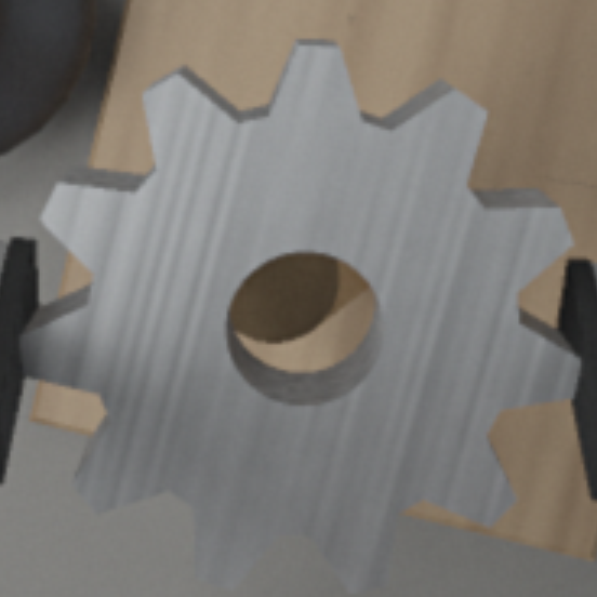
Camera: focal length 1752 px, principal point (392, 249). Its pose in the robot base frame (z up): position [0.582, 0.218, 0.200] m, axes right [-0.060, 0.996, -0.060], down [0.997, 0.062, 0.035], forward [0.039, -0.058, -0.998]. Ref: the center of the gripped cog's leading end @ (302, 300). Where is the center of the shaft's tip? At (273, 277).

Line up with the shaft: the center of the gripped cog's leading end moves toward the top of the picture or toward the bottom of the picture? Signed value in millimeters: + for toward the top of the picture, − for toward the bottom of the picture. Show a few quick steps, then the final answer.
Leading end at (302, 300), shaft at (273, 277)
Gap along the axis ≈ 8.8 mm
Pushed straight on, it lands at (313, 294)
Its miss has a component of 16.3 px toward the bottom of the picture
Scale that way ≈ 12.06 px/mm
Offset = 16.3 / 12.06 = 1.4 mm
=> 1.4
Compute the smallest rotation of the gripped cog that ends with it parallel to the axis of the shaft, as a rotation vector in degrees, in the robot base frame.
[8, -7, 0]
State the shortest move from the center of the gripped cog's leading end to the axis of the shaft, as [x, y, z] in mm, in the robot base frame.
[-1.1, -3.4, 0.0]
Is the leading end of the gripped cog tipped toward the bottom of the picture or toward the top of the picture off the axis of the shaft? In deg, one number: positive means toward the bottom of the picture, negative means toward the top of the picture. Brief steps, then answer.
Leading end at (302, 300)
10 mm back along its center line: (304, 327)
If it were straight, that would be at (286, 309)
The difference has a component of 18.0 px toward the bottom of the picture
At about 13.84 px/mm, that's 18.0 / 13.84 = 1.3 mm
Its back end leans asin(1.3 / 10) = 7° that way, so its leading end points toward the top of the picture
=> -7
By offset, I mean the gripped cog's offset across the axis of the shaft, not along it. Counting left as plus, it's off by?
-3.3 mm
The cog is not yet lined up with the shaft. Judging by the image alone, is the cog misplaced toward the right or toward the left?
Toward the right
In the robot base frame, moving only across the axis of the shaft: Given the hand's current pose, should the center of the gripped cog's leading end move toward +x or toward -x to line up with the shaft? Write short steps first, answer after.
Move to the right ≈ -3.3 mm, along [-0.06, 1.00, 0.00]
Move toward the bottom of the picture ≈ -1.3 mm, along [1.00, 0.06, 0.00]
x: -3.3 × -0.06 + -1.3 × 1.0 = -1.1 mm
=> -x
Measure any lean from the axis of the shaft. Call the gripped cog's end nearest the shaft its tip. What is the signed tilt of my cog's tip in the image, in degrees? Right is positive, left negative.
-7°
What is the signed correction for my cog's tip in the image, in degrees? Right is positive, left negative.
7°
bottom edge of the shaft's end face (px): (273, 343)
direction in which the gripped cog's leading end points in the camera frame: [-0.07, -0.17, 0.98]
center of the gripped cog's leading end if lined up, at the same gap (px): (259, 283)
